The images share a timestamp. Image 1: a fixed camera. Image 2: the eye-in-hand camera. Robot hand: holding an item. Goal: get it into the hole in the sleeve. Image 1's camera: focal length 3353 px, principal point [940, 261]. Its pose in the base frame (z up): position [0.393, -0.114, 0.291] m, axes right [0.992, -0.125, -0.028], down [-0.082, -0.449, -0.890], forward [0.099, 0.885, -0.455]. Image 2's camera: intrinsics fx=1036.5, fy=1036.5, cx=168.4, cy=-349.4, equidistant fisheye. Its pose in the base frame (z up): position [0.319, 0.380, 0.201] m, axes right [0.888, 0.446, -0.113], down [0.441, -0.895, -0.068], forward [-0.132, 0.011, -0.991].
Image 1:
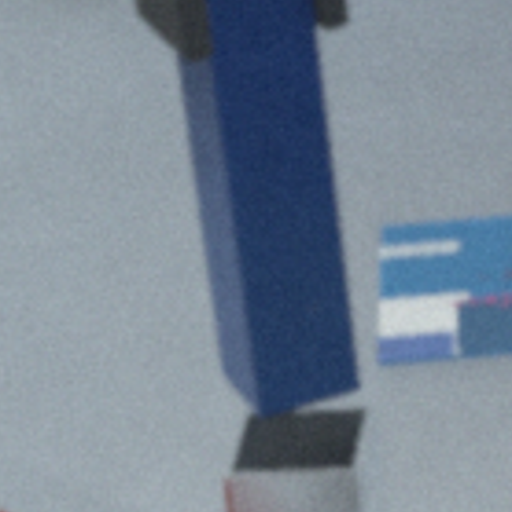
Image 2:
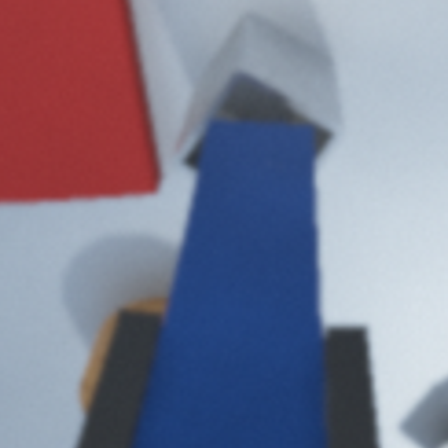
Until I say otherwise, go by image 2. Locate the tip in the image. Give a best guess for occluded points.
[257, 166]
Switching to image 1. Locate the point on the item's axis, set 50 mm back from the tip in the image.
[249, 72]
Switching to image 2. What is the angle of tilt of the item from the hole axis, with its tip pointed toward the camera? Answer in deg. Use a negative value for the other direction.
0
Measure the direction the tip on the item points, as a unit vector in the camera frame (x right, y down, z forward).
[0.11, 0.07, 0.99]
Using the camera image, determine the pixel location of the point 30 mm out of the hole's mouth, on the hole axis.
[250, 237]
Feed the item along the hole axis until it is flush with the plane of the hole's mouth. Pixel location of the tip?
[259, 144]
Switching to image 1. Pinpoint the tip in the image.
[291, 386]
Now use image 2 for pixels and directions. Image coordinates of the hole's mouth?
[257, 149]
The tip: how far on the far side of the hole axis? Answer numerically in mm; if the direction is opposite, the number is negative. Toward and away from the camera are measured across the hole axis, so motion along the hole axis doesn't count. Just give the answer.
-0.8
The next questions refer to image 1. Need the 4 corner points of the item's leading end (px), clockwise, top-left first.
[229, 379], [319, 354], [355, 392], [263, 419]
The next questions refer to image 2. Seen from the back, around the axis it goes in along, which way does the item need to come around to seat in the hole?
Clockwise
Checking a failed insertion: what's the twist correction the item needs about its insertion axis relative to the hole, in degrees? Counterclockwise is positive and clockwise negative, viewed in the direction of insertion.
-29°
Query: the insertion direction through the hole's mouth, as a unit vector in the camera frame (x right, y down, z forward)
[0.11, 0.07, 0.99]
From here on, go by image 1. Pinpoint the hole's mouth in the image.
[299, 440]
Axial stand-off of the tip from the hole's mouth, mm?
8.6 mm
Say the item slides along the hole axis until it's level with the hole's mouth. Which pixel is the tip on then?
[298, 437]
